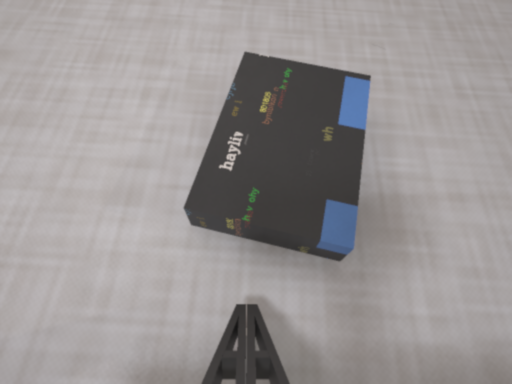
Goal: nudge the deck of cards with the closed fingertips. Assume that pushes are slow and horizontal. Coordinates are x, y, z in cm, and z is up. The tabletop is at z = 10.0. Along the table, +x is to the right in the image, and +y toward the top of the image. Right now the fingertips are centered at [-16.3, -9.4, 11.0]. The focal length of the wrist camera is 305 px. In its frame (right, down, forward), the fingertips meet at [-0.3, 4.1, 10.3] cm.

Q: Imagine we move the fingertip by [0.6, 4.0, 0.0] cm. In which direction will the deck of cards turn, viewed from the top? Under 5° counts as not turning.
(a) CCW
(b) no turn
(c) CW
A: b

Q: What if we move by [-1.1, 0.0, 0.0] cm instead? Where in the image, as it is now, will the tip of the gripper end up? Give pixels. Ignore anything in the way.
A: [214, 312]
